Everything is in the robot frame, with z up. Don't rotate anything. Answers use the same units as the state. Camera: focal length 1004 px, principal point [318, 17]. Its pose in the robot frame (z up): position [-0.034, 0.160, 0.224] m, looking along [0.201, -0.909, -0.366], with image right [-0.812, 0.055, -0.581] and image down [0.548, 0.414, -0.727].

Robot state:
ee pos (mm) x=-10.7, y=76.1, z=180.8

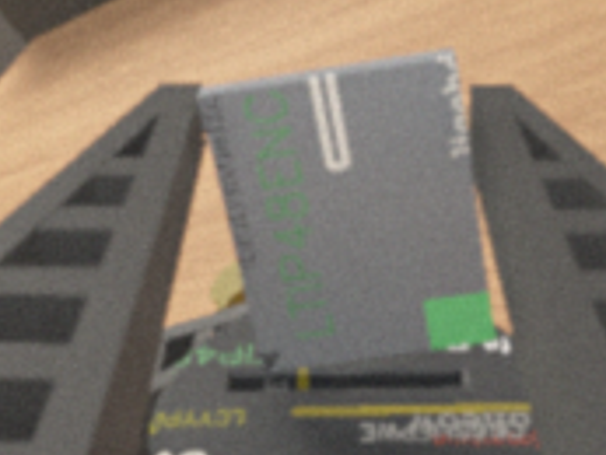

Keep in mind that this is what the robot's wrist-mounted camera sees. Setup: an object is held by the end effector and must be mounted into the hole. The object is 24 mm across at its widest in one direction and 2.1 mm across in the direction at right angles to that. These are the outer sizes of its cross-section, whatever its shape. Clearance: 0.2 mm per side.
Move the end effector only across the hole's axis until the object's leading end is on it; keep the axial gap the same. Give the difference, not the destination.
x=2.8, y=-0.6, z=1.8
